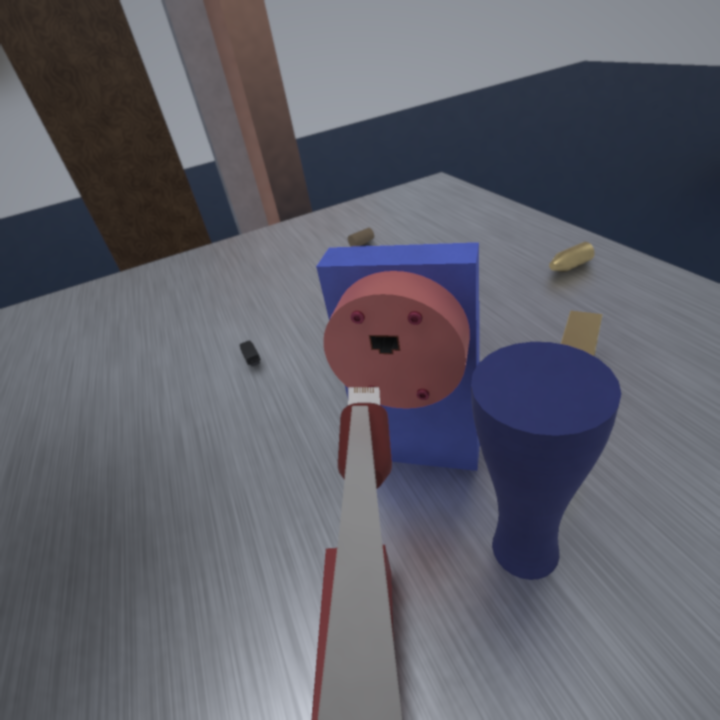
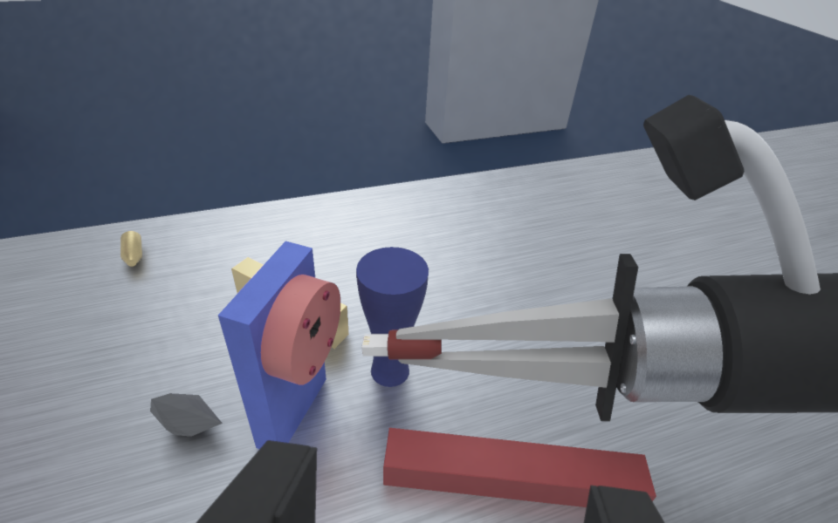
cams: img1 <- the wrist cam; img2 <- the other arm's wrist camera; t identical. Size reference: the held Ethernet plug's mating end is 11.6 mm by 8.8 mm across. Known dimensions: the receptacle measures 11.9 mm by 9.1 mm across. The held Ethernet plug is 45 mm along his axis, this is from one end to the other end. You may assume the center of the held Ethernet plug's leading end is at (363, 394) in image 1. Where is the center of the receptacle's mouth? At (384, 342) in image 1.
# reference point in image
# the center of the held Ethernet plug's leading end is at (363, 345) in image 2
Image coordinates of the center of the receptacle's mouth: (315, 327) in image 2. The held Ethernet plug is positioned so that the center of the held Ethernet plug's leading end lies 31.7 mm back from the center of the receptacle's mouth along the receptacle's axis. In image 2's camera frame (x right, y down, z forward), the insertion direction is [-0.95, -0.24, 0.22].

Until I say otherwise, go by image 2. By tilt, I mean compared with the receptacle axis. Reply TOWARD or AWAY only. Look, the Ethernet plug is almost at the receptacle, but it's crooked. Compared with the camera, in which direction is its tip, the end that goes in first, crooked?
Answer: TOWARD

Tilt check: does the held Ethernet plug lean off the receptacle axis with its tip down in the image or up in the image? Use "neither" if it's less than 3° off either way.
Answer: Down

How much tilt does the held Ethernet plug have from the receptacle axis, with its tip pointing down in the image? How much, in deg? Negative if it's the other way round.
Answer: 17.0

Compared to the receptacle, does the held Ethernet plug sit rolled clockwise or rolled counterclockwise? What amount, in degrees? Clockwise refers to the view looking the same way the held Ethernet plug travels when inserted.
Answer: Clockwise, 8.2°
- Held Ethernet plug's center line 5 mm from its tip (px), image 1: (363, 401)
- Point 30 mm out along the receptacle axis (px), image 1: (367, 389)
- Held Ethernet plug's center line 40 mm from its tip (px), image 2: (432, 344)
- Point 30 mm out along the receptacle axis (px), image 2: (361, 341)
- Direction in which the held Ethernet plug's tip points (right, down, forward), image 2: [-1.00, 0.02, 0.08]
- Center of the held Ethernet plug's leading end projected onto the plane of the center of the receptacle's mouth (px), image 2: (314, 330)
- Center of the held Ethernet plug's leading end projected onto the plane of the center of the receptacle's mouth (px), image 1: (382, 344)
